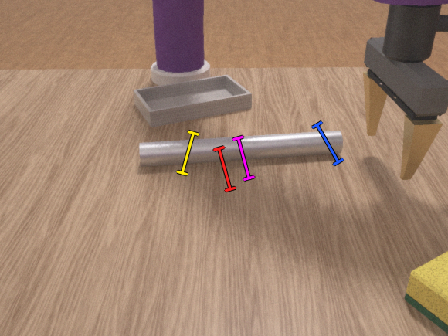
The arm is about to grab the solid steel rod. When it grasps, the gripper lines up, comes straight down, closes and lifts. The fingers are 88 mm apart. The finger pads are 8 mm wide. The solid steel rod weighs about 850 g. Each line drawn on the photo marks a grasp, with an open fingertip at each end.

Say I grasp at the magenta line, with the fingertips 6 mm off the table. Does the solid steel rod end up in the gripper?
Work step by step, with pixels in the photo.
Open fingertips: [238, 138] and [248, 178]
Way in: clear.
The fingers overlap it by 19 mm from their tips.
Width at the pads: 25 mm
Once gripped, the pads press on it head-on.
Weight: about 850 g
Center of mass: [242, 148], 0 mm horizontally from the middle of where it's gripped
The pads can hold that.
Answer: Yes
